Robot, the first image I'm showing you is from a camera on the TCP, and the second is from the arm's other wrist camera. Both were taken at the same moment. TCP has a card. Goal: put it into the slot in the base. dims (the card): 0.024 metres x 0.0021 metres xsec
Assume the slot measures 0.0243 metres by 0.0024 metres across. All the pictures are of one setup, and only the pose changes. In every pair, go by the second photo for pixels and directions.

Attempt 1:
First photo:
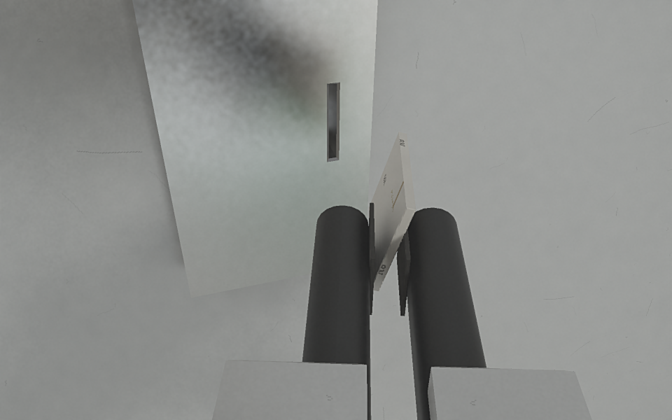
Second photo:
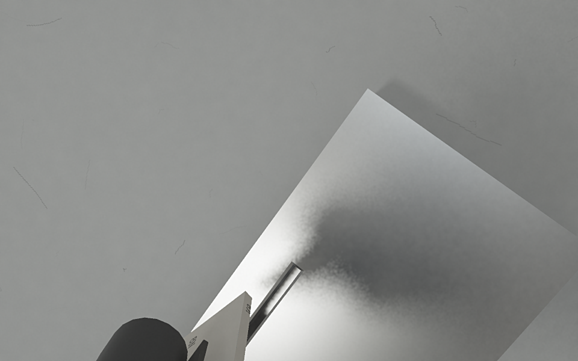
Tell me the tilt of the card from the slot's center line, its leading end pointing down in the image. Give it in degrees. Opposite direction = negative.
-12
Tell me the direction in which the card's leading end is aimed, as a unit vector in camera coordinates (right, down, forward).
[-0.01, -0.26, 0.97]

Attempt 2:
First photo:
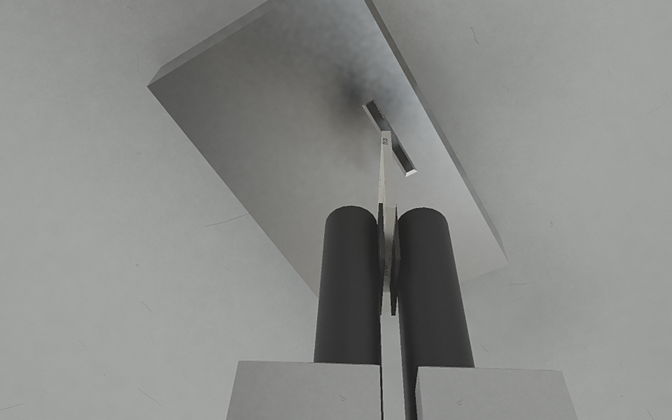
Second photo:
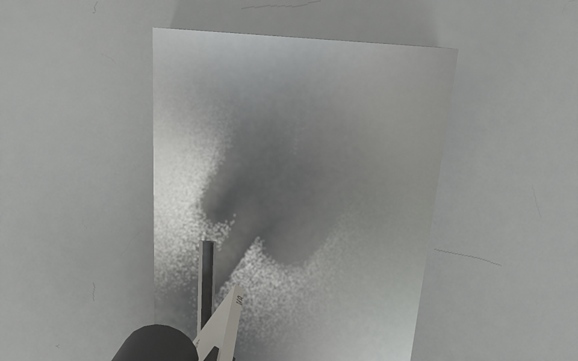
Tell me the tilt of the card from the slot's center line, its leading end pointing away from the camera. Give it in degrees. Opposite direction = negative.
1
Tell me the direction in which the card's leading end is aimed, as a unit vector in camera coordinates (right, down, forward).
[-0.01, -0.26, 0.97]

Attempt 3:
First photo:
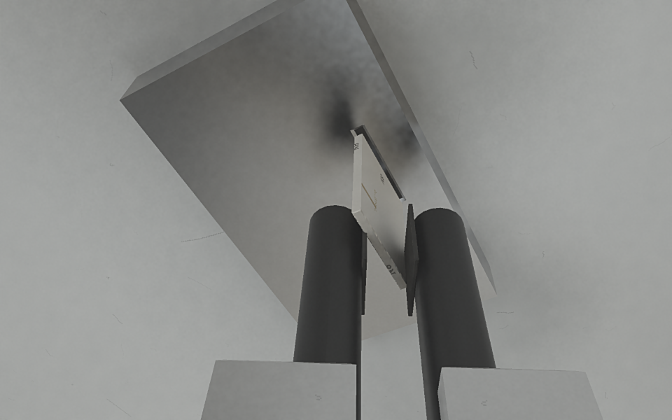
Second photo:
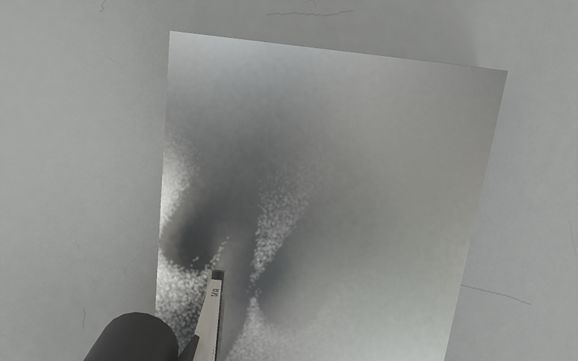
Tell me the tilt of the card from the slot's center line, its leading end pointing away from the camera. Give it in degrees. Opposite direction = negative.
0
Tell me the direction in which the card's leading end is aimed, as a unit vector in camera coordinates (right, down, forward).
[-0.01, -0.26, 0.96]
